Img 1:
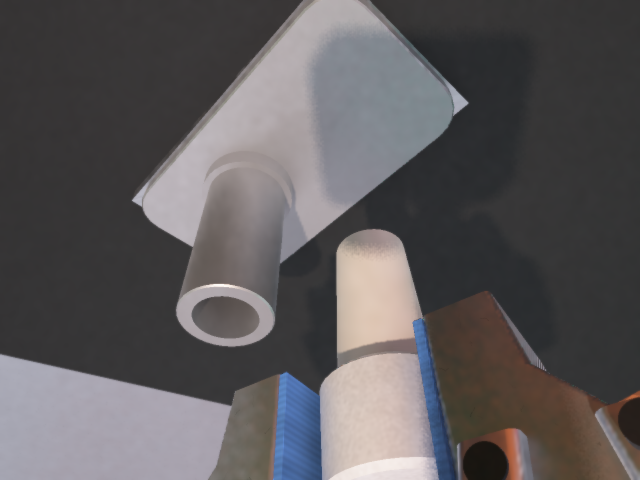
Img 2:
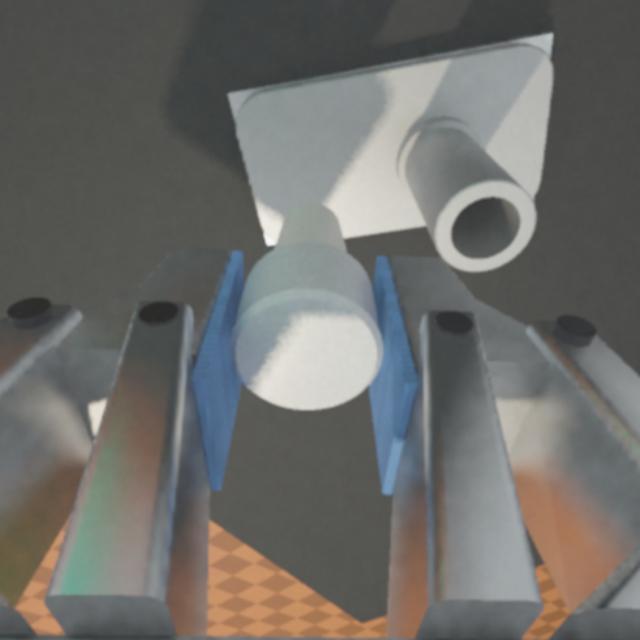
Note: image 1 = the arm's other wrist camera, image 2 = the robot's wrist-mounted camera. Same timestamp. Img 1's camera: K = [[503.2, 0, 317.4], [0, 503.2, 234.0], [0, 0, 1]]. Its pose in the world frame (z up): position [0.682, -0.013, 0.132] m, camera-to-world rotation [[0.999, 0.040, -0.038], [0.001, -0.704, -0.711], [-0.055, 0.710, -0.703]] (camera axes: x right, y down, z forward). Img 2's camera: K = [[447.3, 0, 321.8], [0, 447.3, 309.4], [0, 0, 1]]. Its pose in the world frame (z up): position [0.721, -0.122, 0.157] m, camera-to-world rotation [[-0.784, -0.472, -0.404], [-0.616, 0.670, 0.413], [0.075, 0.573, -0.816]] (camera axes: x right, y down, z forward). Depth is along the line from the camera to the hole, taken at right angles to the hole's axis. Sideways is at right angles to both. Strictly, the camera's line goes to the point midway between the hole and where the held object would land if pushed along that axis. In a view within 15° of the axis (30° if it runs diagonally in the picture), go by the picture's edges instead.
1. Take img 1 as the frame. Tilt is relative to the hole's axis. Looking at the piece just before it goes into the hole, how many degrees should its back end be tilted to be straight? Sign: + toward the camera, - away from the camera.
+2°
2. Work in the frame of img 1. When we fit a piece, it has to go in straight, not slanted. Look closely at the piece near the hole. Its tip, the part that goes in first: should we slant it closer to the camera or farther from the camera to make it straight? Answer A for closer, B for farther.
B
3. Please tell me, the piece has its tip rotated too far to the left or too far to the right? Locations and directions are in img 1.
Too far to the left.
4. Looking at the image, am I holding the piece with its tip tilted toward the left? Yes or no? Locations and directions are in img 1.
Yes
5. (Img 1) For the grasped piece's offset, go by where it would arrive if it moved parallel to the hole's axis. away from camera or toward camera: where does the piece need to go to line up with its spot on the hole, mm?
away from camera, 27 mm
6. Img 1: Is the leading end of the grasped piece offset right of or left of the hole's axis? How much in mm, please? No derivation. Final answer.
right, 31 mm
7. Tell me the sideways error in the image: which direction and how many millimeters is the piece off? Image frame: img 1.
Right, 31 mm
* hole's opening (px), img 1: [225, 318]
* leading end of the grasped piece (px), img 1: [370, 253]
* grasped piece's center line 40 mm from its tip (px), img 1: [396, 449]
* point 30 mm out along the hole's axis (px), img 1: [204, 438]
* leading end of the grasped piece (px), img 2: [311, 231]
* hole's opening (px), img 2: [485, 229]
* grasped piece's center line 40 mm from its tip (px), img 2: [307, 332]
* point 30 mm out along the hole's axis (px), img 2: [534, 301]
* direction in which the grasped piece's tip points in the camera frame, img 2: [-0.01, -0.54, 0.84]
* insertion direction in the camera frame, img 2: [-0.01, -0.58, 0.81]
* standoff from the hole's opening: 3 mm
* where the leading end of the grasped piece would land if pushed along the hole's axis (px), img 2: [311, 226]
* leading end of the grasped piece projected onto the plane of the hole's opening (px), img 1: [369, 244]
